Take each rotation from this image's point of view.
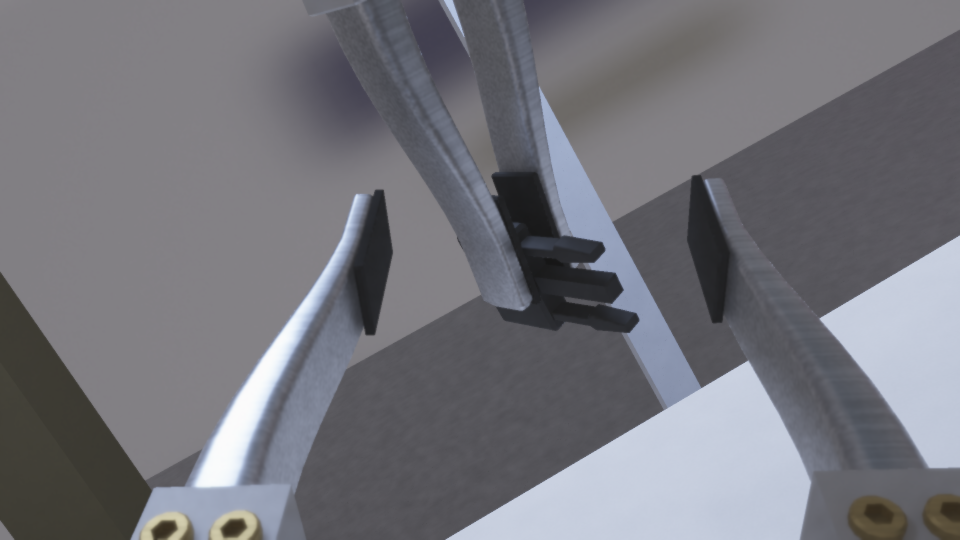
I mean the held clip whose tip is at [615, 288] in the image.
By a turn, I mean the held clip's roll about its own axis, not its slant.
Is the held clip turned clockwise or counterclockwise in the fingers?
counterclockwise
